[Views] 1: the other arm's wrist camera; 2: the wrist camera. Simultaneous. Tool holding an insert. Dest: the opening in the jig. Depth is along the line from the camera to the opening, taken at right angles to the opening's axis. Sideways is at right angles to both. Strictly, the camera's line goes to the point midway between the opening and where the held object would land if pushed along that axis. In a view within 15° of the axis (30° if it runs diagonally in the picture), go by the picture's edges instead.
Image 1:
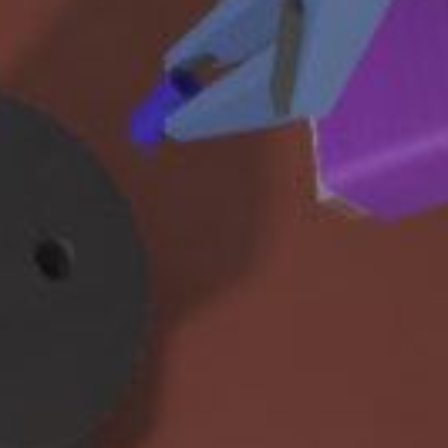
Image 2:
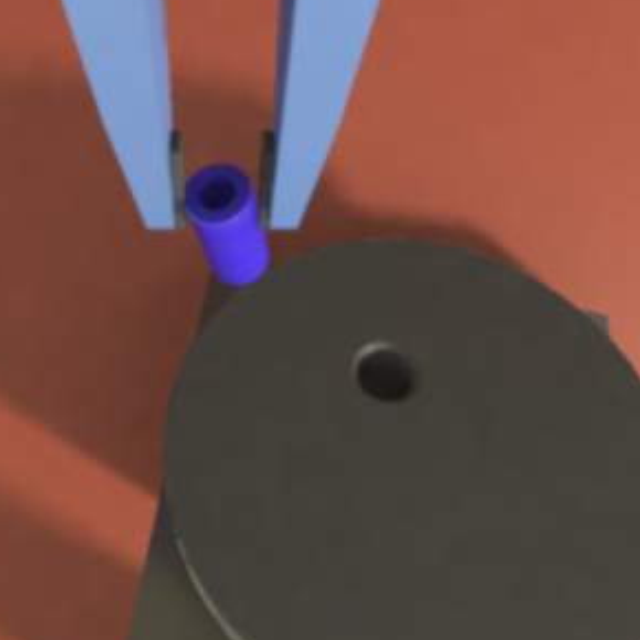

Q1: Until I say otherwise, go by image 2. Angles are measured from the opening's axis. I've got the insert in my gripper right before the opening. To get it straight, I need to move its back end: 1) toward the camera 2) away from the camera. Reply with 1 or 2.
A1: 2

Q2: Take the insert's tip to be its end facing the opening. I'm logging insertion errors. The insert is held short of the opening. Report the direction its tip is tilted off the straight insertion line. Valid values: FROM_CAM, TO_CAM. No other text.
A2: FROM_CAM

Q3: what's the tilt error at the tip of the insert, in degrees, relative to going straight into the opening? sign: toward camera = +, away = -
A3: -13°

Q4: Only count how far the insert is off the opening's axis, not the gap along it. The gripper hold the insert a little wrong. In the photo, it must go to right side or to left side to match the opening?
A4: Right side

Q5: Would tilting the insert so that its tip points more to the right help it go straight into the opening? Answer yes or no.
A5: no

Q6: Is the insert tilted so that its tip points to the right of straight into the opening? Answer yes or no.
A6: yes

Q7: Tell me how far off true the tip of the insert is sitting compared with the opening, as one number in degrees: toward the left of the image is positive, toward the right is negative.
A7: -6°
